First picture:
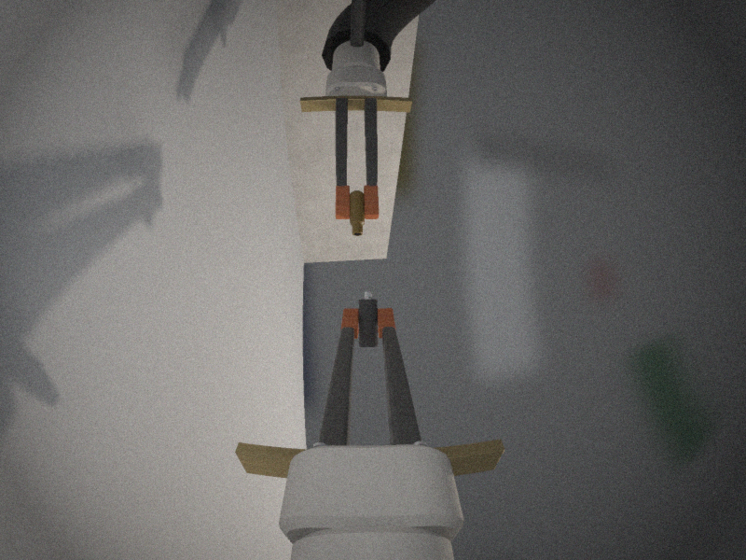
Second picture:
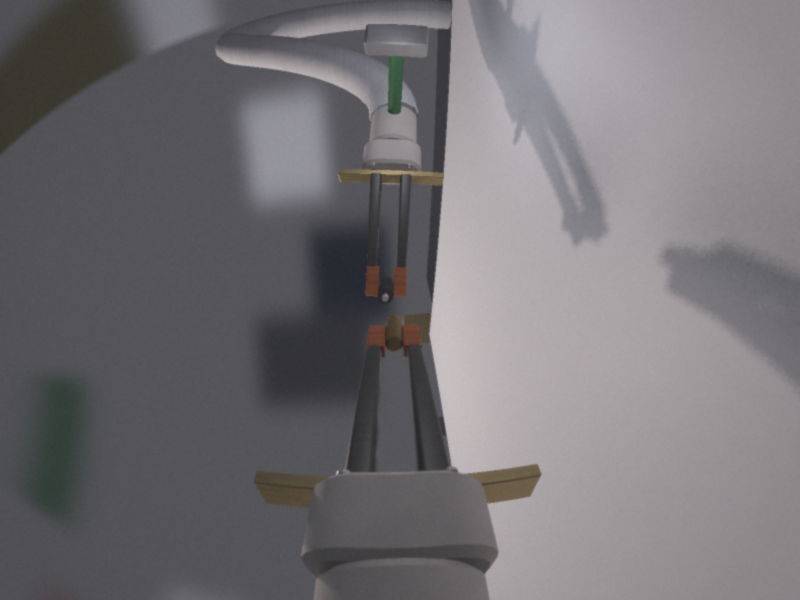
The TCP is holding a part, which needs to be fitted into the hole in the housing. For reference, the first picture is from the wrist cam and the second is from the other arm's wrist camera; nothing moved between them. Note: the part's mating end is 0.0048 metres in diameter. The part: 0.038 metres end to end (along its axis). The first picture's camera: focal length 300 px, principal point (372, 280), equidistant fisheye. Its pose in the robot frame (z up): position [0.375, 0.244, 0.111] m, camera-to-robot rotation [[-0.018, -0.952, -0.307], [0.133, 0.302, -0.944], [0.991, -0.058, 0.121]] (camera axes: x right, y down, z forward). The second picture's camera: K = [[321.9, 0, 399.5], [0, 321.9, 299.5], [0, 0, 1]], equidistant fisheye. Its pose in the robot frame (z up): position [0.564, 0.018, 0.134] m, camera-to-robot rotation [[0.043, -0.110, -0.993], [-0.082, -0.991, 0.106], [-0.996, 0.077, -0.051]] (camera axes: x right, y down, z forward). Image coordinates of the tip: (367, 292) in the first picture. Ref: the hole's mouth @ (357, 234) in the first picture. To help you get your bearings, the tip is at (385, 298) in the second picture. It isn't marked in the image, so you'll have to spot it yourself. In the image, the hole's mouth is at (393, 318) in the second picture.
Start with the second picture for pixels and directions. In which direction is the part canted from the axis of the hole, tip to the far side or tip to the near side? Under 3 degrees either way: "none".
none
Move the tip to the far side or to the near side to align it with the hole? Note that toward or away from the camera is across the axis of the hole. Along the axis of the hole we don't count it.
Near side
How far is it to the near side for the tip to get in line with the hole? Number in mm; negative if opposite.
4
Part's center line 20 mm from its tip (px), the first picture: (368, 320)
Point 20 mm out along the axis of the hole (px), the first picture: (358, 260)
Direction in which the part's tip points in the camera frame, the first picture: [-0.01, -0.98, 0.20]
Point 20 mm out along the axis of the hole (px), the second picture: (393, 306)
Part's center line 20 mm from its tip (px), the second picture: (386, 290)
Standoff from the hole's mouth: 42 mm
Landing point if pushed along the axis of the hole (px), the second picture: (384, 323)
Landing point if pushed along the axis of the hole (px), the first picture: (366, 235)
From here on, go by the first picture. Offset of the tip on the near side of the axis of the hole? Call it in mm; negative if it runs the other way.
-4
